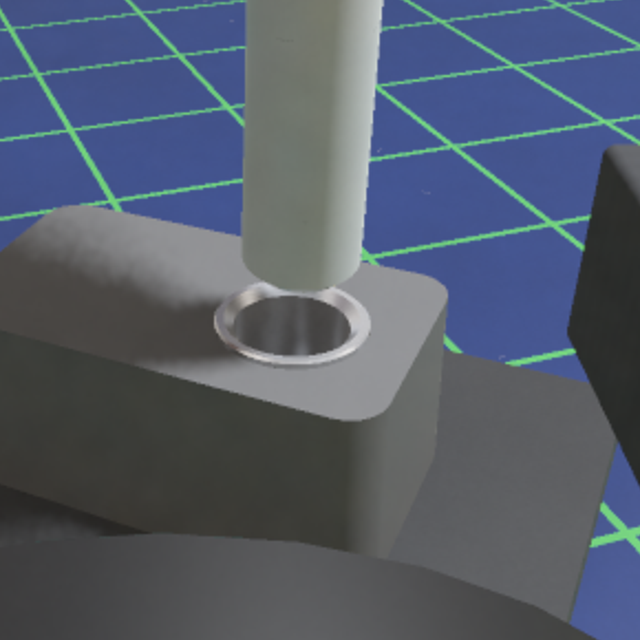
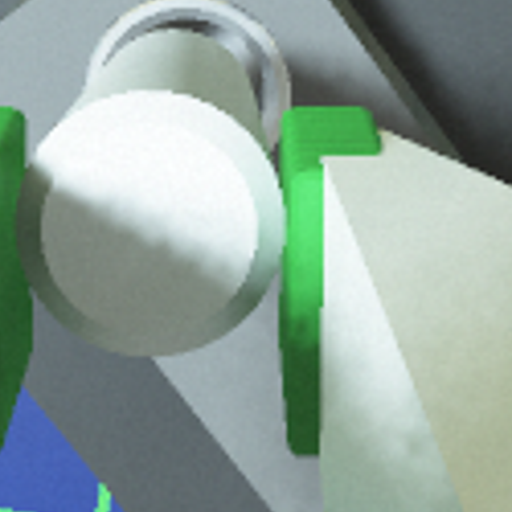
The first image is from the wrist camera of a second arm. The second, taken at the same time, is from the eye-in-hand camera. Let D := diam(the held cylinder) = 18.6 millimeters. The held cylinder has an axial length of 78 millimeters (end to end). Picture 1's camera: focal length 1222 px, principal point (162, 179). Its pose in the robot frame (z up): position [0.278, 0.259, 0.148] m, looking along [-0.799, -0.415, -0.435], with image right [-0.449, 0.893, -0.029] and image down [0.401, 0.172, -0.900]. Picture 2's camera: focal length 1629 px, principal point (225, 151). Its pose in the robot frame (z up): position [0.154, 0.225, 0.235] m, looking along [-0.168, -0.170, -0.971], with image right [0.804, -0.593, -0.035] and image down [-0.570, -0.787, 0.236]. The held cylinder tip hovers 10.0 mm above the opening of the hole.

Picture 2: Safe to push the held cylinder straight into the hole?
Not yet. Tilt the held cylinder's tail end 2.5 degrees left and 6.2 degrees down in the image, pivoting on its tip. Shift the held cylinder 0.9 mm right and 0.8 mm down in the image. Then guide it straight in.
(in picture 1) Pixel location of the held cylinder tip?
(300, 264)
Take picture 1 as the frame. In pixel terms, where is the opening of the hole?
(291, 317)
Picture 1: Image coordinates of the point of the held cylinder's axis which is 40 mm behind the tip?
(312, 33)
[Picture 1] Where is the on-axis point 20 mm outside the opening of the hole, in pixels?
(294, 207)
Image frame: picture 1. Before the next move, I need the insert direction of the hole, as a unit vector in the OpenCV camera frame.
[0.03, 0.90, 0.44]
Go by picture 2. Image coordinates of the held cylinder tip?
(174, 109)
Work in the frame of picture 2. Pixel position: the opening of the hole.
(187, 97)
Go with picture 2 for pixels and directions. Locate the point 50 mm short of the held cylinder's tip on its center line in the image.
(161, 170)
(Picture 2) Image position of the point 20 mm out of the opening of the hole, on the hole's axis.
(176, 135)
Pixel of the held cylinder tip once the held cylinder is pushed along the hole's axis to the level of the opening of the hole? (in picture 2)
(180, 91)
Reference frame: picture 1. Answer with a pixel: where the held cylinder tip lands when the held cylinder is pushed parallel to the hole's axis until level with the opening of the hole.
(298, 318)
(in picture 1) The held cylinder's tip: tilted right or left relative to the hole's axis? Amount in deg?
Left, 1.3 degrees
